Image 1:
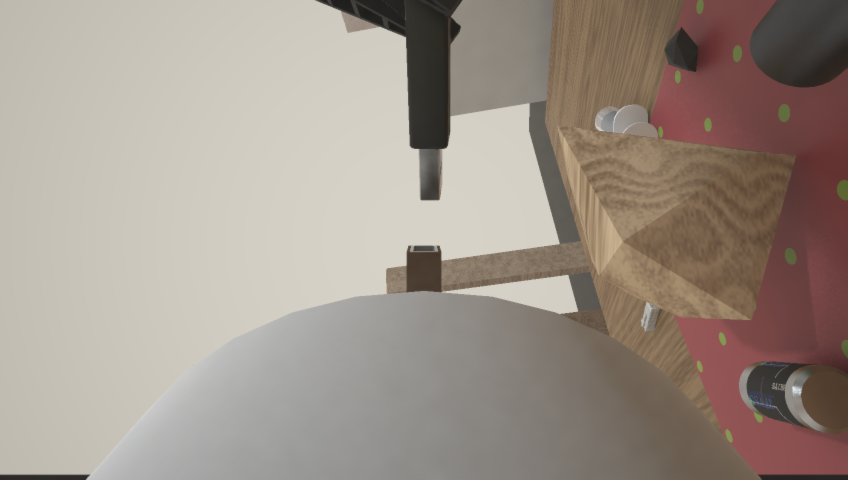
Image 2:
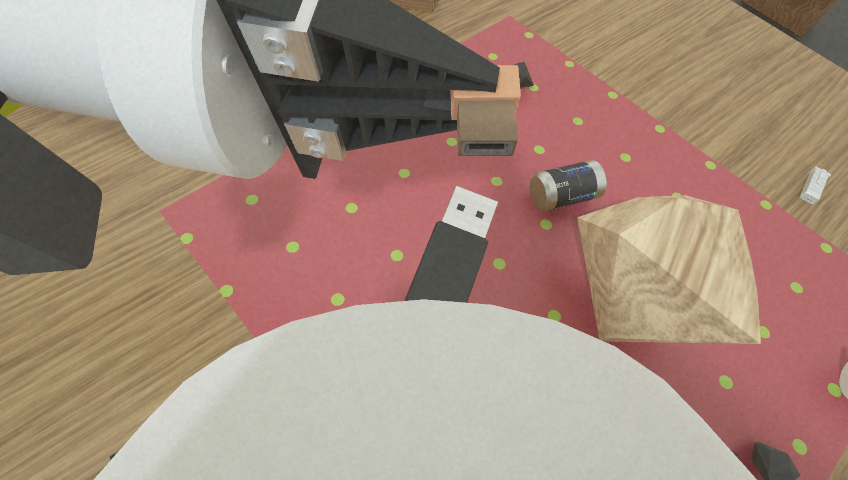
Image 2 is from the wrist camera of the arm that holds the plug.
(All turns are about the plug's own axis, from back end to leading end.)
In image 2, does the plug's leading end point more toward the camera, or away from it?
Away
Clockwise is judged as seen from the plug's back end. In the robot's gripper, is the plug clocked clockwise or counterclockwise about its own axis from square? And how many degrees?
Clockwise, 5.6°
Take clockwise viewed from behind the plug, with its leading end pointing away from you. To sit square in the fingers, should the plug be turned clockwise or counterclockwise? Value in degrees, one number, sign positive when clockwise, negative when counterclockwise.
-5.6
